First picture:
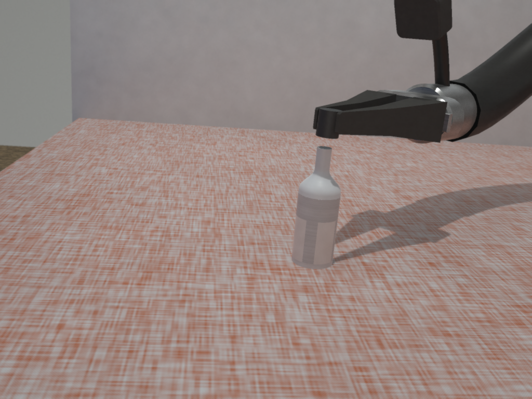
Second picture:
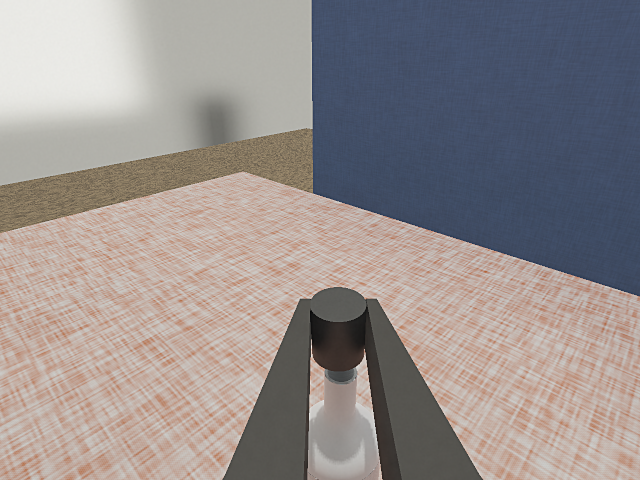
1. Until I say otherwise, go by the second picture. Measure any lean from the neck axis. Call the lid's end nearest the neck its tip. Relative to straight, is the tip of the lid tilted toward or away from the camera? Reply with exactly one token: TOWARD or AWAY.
AWAY
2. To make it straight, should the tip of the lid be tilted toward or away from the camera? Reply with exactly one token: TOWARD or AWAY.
TOWARD
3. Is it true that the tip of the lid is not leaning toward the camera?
Yes
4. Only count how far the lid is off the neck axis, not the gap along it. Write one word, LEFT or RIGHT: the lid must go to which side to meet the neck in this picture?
RIGHT
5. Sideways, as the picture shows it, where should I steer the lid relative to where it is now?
Further right
